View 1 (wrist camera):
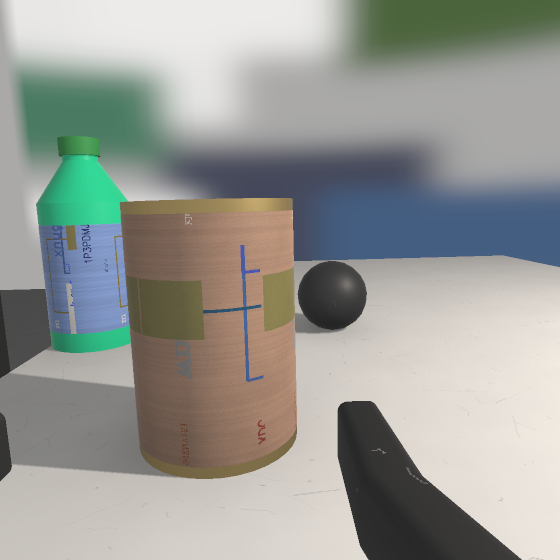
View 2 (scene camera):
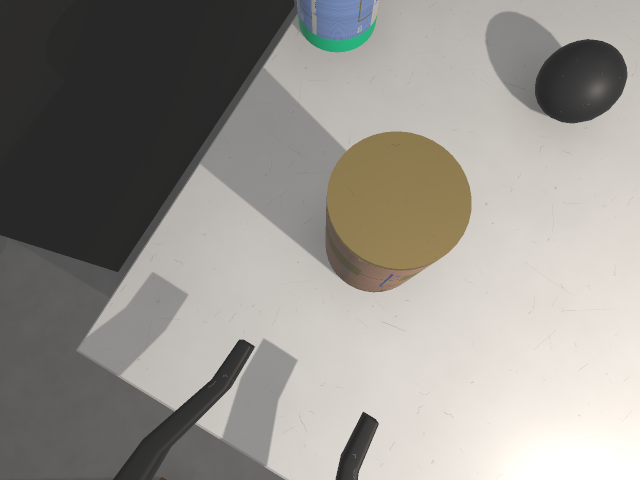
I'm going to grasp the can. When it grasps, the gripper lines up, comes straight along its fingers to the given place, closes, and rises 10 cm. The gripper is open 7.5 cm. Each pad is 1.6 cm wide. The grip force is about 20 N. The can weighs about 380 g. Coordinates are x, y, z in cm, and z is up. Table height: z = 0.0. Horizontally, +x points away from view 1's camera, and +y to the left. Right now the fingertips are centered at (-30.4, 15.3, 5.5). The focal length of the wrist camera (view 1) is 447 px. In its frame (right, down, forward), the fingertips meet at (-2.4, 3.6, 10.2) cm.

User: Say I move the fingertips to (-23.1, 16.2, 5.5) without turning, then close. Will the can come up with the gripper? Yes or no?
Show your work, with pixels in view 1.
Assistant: Open fingertips: (97, 344) and (289, 339)
Their height above the table: 5.5 cm
Way in: clear.
The fingers overlap it by 0.5 cm from their tips.
They only catch its edge, so the first finger pushes it aside.
Answer: No

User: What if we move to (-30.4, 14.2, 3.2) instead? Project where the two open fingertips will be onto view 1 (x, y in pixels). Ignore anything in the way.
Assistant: (68, 533) and (385, 524)

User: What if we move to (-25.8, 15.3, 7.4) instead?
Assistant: (87, 312) and (319, 306)

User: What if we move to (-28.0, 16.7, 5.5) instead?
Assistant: (11, 399) and (278, 392)
